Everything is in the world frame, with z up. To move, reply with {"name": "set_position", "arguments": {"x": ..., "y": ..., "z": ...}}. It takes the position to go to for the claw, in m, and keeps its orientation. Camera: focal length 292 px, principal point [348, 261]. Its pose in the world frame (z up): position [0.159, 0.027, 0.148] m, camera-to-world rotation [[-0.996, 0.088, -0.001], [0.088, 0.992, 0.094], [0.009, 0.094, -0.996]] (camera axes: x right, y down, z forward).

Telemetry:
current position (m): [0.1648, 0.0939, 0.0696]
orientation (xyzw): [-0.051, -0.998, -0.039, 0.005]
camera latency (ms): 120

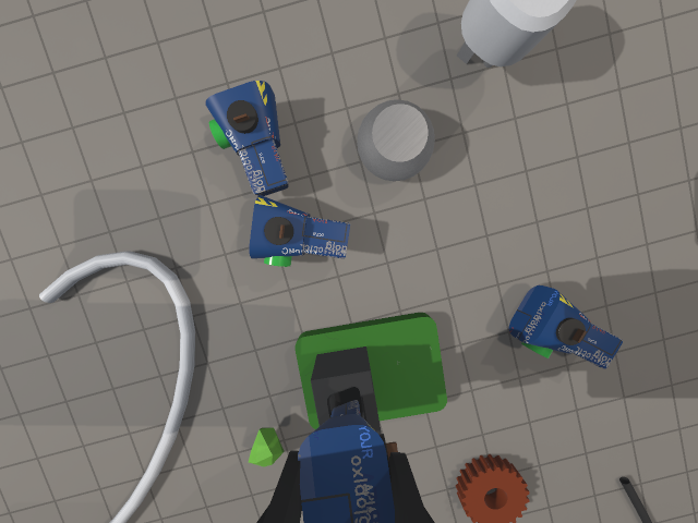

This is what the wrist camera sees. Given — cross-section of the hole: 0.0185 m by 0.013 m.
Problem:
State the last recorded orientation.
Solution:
[-0.051, -0.998, -0.039, 0.005]
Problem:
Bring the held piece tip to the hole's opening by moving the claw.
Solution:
{"name": "set_position", "arguments": {"x": 0.1649, "y": 0.0921, "z": 0.0647}}
